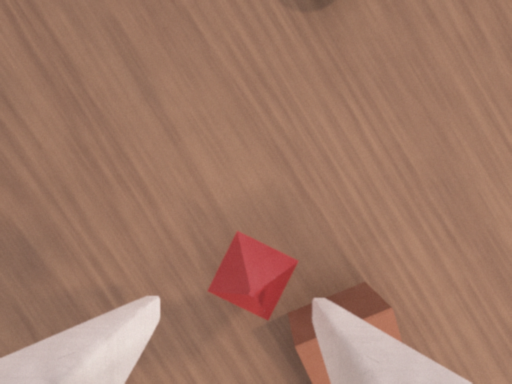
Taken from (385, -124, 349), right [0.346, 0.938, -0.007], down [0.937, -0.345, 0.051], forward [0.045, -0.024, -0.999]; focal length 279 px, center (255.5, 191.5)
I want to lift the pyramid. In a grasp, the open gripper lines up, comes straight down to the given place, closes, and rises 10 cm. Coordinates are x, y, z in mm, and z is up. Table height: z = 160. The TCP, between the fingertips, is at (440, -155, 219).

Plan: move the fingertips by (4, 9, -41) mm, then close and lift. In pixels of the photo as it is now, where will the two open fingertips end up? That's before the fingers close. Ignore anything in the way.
(198, 279) and (315, 280)

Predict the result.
It slips out of the fingers as they lift.

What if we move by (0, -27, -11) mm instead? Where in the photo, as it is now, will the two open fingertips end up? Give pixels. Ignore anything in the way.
(119, 315) and (259, 316)

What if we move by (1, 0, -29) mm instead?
(178, 286) and (303, 288)
